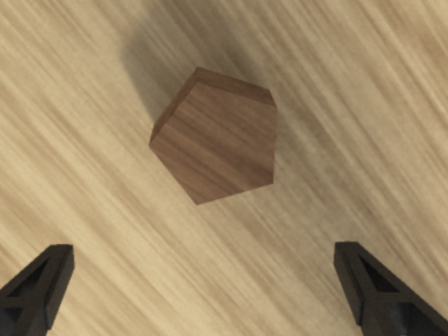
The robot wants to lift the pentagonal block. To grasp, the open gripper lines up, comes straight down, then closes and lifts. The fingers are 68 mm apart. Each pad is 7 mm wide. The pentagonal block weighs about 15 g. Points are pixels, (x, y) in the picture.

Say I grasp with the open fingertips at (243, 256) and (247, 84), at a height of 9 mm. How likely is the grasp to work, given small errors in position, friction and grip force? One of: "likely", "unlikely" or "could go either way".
could go either way
